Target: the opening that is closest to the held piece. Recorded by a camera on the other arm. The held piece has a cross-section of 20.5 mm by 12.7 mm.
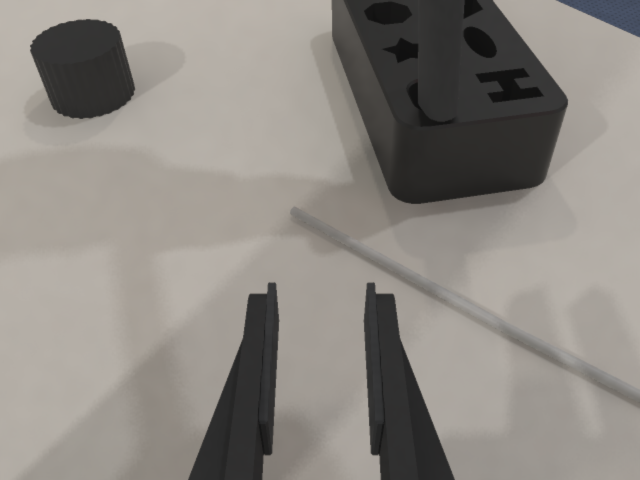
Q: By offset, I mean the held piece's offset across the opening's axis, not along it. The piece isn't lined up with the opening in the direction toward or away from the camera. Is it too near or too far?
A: Too near
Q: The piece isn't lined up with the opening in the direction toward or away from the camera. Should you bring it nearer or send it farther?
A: Farther
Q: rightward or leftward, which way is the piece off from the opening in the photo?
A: rightward
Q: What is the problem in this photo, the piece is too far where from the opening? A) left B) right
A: B
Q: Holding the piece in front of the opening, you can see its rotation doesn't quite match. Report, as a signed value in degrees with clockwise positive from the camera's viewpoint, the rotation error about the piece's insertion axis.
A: -6 degrees
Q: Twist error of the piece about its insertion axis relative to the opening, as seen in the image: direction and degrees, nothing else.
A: counterclockwise 6°
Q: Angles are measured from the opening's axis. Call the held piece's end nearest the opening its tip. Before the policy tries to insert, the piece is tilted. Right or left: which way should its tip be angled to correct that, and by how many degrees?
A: Left, 4 degrees
